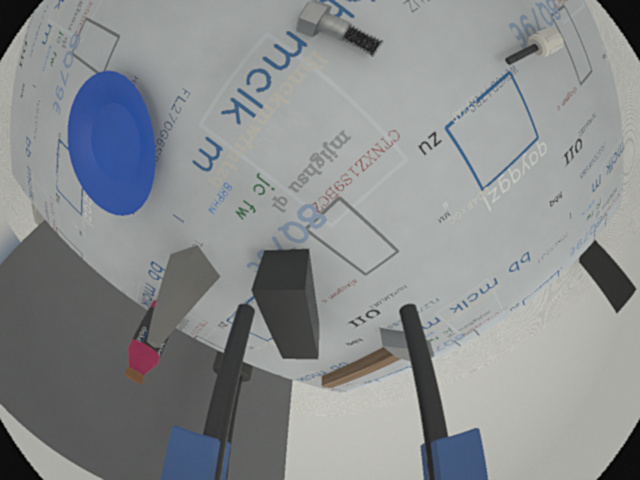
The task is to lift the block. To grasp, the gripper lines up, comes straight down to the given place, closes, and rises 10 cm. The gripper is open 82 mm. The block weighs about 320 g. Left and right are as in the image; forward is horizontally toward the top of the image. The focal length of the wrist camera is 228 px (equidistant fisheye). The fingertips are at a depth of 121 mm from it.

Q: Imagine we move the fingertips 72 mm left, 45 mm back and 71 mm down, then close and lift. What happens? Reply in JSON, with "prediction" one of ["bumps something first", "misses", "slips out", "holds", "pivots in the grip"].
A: {"prediction": "bumps something first"}
